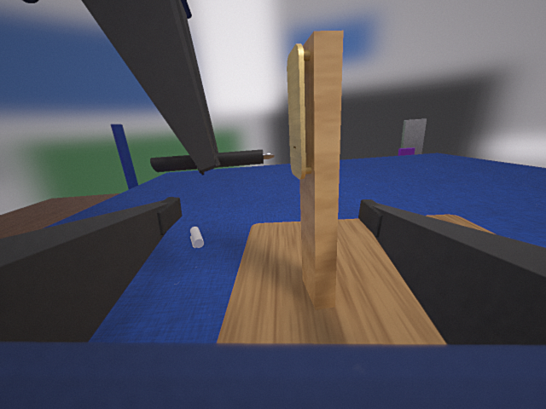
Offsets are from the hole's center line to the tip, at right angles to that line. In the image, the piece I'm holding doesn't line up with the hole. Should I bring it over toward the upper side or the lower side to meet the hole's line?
upper
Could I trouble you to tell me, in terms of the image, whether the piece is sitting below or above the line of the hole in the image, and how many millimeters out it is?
Below, 4.2 mm
